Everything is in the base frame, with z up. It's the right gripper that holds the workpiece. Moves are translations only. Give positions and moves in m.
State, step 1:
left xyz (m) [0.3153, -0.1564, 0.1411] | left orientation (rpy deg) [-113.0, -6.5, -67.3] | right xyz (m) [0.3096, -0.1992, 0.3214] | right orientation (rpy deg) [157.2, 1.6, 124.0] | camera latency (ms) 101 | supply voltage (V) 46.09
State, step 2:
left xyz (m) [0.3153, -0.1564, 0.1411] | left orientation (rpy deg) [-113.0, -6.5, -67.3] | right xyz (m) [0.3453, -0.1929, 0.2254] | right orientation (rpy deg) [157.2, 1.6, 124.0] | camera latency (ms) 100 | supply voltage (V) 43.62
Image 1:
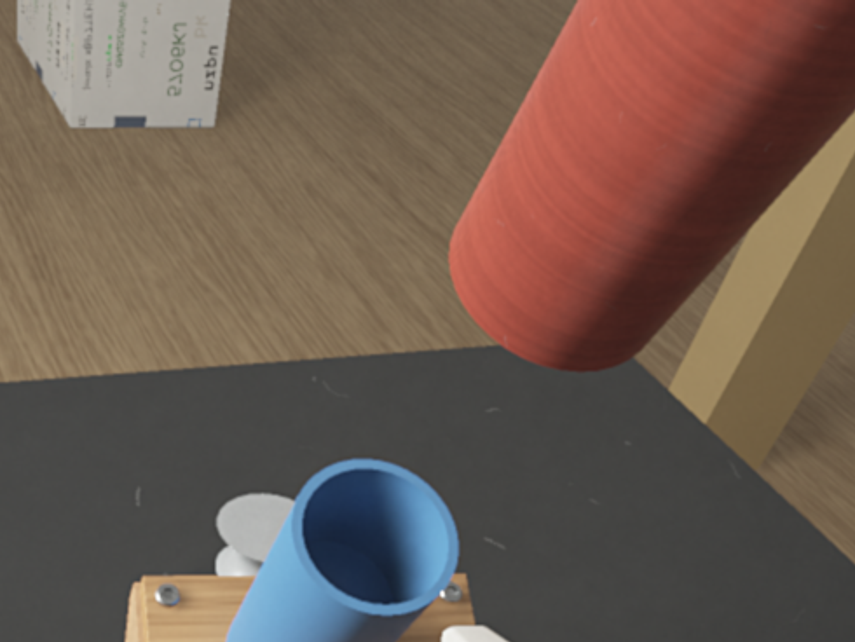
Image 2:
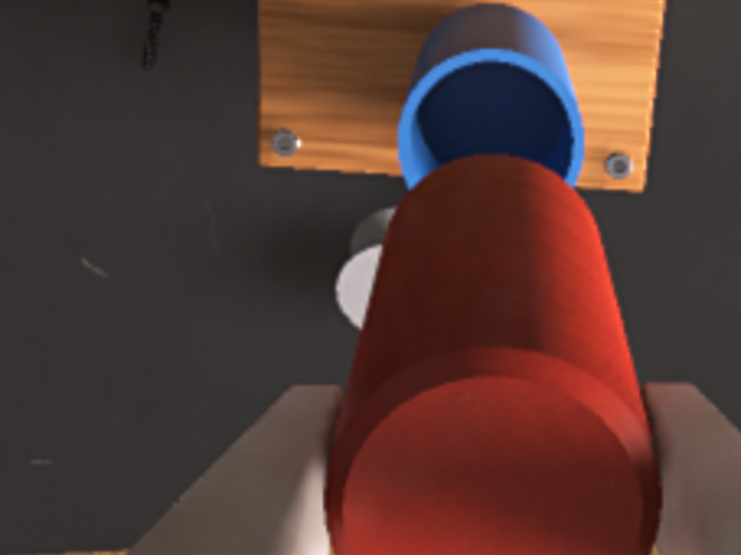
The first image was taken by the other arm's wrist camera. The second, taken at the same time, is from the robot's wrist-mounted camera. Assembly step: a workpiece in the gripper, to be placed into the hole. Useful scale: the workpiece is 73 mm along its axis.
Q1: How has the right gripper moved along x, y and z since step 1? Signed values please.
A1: [0.0357, 0.0063, -0.0960]

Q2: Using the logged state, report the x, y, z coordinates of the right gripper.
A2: [0.3453, -0.1929, 0.2254]

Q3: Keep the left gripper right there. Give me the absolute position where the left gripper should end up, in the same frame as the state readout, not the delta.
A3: [0.3153, -0.1564, 0.1411]
